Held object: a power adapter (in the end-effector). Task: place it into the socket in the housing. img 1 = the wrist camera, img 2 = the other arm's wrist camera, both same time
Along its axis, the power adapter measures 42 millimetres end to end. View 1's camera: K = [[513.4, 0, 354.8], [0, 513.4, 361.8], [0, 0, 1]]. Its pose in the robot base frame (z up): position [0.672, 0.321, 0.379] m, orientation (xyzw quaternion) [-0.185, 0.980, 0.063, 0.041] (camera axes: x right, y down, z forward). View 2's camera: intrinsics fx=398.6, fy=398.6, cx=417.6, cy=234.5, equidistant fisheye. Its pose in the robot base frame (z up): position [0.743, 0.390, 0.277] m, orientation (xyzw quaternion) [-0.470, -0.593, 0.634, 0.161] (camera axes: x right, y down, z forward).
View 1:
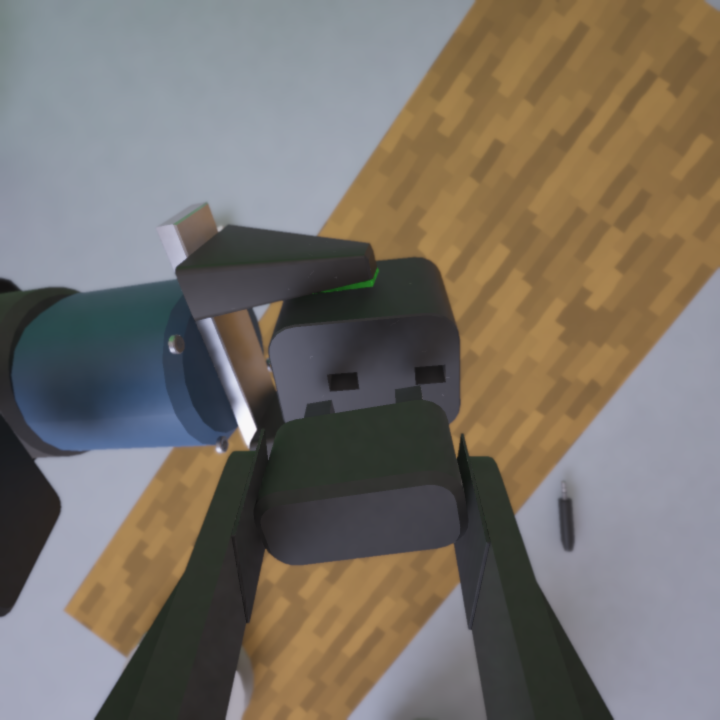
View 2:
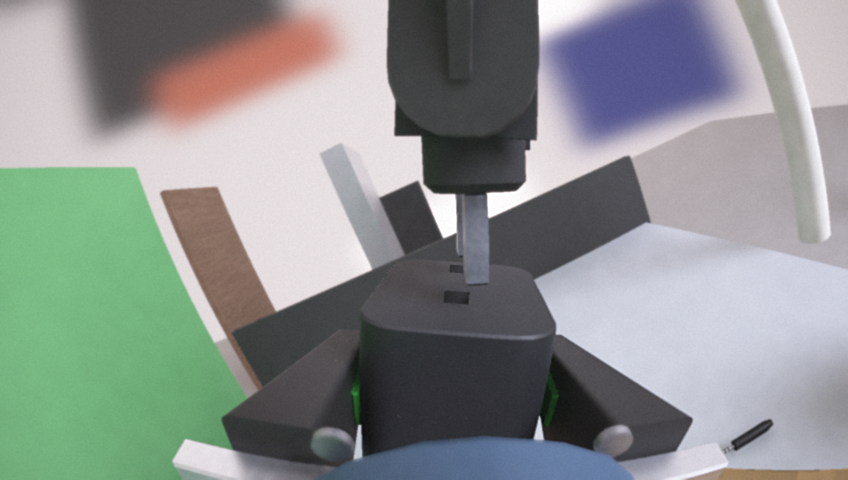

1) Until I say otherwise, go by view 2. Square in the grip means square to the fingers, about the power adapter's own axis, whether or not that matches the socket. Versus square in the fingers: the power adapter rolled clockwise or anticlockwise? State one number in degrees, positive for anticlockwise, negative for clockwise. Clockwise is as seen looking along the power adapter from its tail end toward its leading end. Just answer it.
13
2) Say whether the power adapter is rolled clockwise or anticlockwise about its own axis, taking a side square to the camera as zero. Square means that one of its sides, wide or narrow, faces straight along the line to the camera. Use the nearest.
anticlockwise
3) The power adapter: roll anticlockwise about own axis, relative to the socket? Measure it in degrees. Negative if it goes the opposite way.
6
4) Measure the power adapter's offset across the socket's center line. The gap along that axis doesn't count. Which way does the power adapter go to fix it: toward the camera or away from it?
Away from the camera, 5.8 mm.
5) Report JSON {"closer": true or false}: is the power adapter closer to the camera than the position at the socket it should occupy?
{"closer": true}
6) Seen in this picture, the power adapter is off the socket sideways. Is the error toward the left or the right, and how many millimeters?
Toward the right, 2.4 mm
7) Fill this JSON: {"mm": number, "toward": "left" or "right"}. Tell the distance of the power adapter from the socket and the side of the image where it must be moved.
{"mm": 2.4, "toward": "left"}
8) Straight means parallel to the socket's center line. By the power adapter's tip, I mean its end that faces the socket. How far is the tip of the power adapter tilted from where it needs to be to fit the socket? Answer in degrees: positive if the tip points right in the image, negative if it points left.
+5°
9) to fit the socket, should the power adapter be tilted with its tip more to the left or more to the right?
left
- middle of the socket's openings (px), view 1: [386, 378]
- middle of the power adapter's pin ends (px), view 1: [364, 400]
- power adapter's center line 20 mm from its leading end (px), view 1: [362, 449]
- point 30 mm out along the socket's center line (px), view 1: [390, 461]
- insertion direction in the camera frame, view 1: [0.02, -0.53, 0.84]
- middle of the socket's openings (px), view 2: [458, 281]
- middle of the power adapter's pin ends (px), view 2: [470, 266]
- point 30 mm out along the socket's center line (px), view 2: [466, 148]
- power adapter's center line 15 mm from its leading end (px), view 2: [468, 194]
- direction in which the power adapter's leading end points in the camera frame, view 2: [0.04, 0.98, 0.17]
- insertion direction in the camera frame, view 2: [-0.05, 0.98, 0.18]
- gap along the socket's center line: 5.3 mm
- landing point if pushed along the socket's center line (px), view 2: [468, 290]
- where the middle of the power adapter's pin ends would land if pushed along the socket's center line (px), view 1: [364, 387]
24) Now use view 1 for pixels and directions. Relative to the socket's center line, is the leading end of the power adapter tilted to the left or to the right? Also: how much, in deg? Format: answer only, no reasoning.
1° right
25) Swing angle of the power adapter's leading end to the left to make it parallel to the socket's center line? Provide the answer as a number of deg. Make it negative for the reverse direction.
1
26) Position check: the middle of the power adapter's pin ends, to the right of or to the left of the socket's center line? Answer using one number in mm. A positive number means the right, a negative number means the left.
-5.6
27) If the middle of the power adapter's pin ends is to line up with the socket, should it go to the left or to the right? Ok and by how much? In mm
5.6 mm right
